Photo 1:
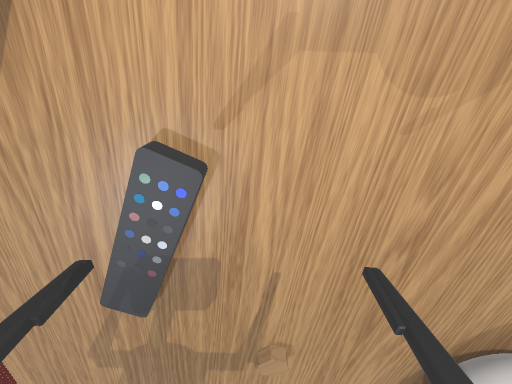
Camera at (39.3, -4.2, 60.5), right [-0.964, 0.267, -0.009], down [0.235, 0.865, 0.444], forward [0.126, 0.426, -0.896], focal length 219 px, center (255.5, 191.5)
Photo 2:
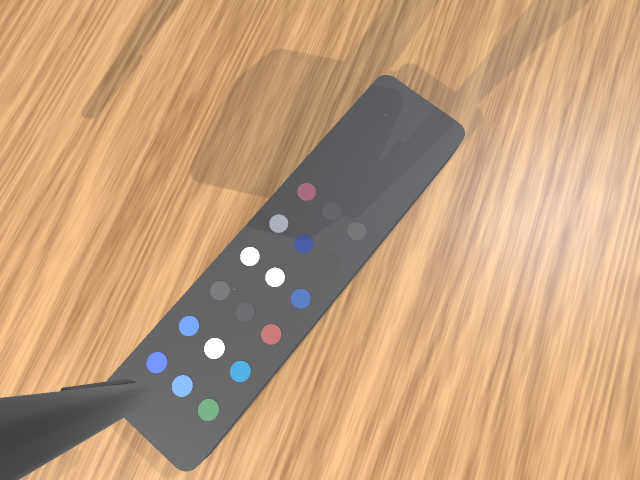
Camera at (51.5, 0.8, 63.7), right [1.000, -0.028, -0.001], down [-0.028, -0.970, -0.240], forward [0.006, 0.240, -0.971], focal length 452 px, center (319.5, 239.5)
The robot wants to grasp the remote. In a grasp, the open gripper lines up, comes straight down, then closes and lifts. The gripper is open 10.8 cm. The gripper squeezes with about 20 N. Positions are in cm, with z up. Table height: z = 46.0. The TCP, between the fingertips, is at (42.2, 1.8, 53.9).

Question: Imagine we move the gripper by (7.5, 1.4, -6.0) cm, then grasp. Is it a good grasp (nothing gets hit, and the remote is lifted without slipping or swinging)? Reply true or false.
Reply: false

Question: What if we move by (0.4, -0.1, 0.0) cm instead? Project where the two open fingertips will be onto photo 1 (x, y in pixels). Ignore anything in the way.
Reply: (84, 263) and (353, 270)

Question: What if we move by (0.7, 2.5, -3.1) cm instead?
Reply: (145, 257) and (330, 262)

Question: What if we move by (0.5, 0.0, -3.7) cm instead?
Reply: (130, 215) and (324, 220)

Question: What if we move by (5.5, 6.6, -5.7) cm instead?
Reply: (129, 284) and (265, 287)

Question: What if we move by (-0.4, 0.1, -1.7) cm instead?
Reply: (127, 237) and (356, 243)

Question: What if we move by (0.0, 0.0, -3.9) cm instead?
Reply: (140, 211) and (332, 216)
